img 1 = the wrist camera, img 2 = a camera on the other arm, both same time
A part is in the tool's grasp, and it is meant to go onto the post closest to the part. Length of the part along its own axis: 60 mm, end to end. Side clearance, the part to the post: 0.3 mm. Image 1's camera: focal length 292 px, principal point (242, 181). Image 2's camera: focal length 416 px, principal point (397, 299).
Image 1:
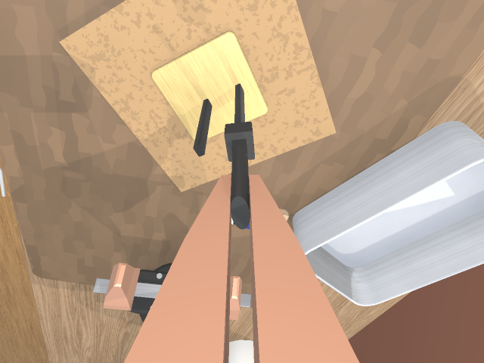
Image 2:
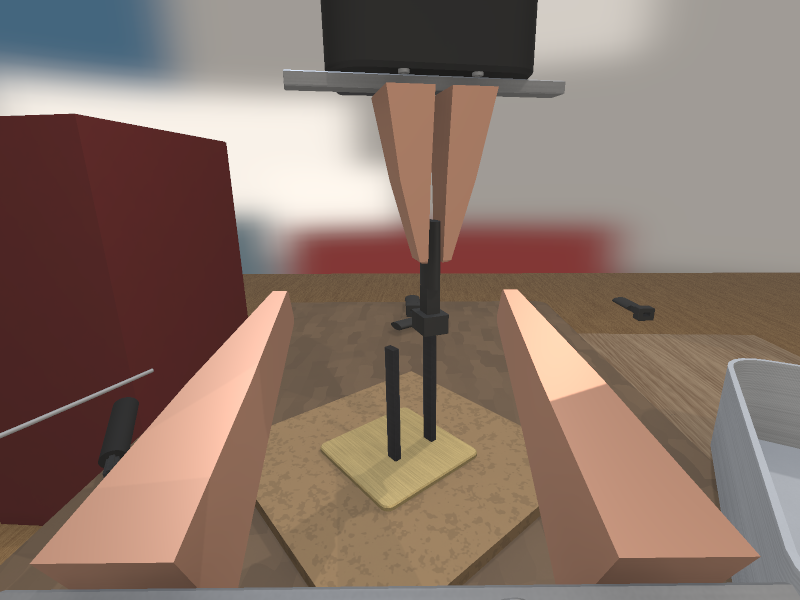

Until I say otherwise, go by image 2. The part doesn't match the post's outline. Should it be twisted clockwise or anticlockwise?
anticlockwise

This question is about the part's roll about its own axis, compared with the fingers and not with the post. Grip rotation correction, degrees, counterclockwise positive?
-6°

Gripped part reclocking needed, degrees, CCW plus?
-6°

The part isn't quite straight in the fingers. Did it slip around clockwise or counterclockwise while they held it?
It slipped around counterclockwise, 6 degrees.
